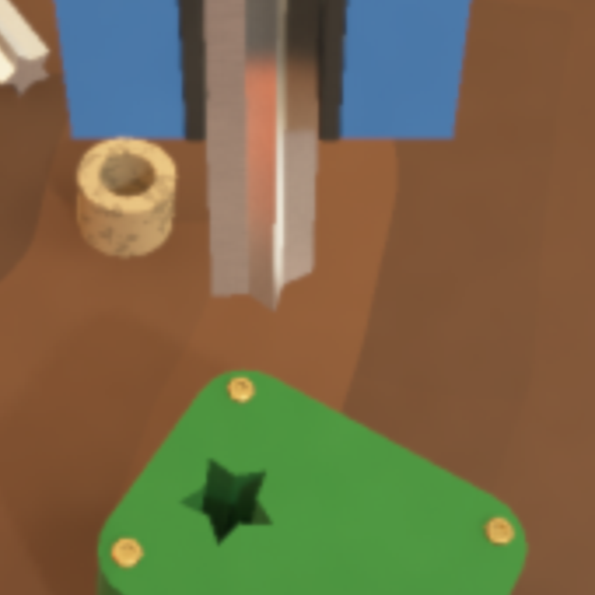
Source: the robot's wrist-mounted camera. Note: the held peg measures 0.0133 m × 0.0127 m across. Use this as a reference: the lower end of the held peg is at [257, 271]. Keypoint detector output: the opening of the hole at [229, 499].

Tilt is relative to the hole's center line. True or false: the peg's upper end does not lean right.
true

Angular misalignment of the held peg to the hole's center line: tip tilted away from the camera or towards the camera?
Towards

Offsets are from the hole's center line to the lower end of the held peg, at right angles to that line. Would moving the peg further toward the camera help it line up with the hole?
Yes

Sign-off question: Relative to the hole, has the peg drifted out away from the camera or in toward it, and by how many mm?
Out away from the camera, 3.5 mm
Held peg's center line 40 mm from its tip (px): [256, 29]
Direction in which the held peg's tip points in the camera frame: [0.00, 0.71, 0.70]
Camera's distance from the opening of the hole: 22.5 cm
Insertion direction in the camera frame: [-0.10, 0.67, 0.74]
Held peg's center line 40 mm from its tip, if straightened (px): [295, 46]
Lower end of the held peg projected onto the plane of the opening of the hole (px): [223, 477]
